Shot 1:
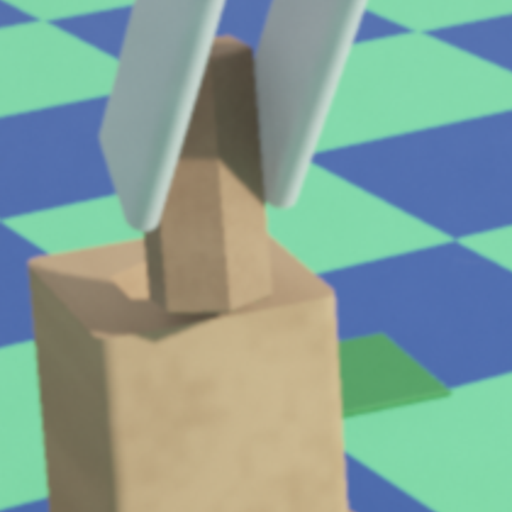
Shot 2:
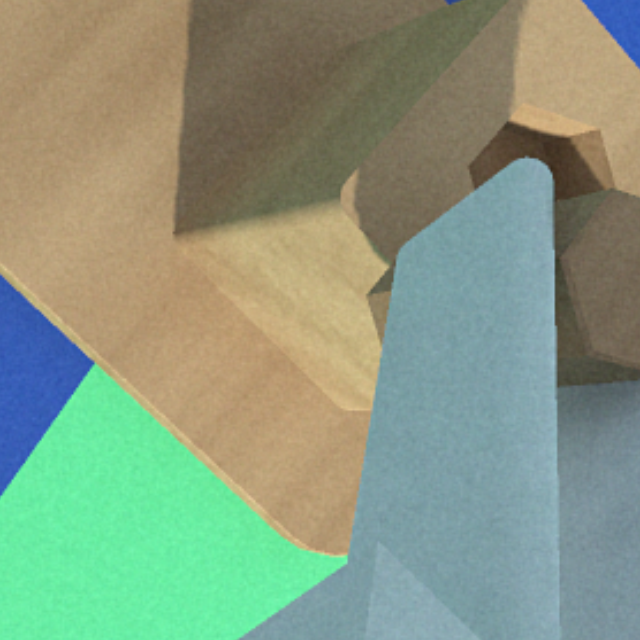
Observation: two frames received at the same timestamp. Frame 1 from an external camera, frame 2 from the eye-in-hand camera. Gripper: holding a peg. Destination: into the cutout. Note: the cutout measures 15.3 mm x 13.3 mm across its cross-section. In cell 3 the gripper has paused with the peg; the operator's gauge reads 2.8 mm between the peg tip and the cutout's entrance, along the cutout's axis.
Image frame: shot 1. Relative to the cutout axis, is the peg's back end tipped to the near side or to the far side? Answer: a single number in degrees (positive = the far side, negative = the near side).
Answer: 5

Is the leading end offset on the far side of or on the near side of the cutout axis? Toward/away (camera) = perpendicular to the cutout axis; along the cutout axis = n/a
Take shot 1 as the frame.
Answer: Near side

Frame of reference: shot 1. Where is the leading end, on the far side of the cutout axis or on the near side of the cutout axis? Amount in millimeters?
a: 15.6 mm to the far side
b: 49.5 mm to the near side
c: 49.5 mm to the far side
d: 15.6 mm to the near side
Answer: d

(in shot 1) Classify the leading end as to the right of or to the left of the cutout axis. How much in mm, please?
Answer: 3.3 mm right

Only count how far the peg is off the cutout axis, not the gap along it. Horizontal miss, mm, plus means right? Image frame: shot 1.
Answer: 3.3 mm
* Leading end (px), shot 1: (210, 299)
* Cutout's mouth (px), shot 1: (178, 277)
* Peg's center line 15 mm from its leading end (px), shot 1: (199, 160)
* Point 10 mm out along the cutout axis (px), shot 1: (172, 190)
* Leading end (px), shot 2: (436, 316)
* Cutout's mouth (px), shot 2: (547, 191)
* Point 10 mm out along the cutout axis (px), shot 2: (611, 180)
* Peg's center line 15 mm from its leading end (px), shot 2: (542, 299)
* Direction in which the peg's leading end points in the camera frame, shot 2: [-0.56, 0.07, 0.83]
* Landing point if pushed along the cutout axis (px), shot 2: (420, 317)
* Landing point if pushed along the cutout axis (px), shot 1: (212, 324)

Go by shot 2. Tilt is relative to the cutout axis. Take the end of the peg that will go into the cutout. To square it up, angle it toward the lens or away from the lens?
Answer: Away from the lens

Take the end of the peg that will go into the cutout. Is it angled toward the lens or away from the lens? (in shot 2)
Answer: Toward the lens
